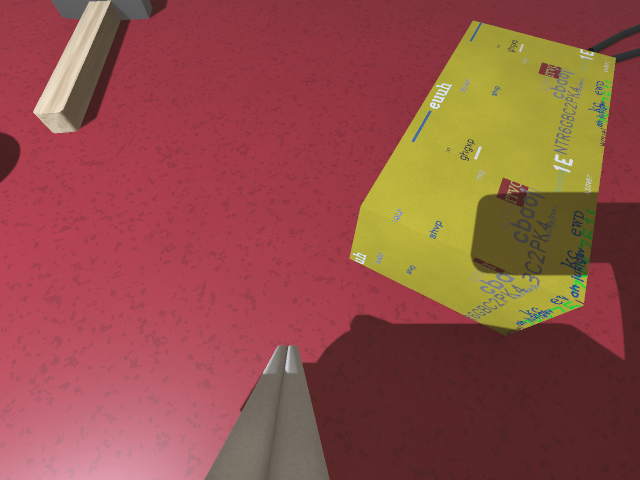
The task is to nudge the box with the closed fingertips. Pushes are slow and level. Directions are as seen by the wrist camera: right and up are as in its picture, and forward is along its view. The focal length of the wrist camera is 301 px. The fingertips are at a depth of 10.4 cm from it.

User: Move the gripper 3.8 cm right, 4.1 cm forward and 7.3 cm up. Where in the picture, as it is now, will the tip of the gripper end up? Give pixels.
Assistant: (375, 167)

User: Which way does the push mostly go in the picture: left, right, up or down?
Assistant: up

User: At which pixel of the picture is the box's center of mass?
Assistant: (486, 154)

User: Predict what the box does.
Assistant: It slides, and turns clockwise by about 10° (seen from above).

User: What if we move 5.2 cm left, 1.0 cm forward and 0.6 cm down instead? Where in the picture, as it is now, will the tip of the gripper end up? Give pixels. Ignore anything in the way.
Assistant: (153, 355)

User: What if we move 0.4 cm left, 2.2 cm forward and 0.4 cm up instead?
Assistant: (284, 322)

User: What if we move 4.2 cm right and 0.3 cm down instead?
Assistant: (411, 358)
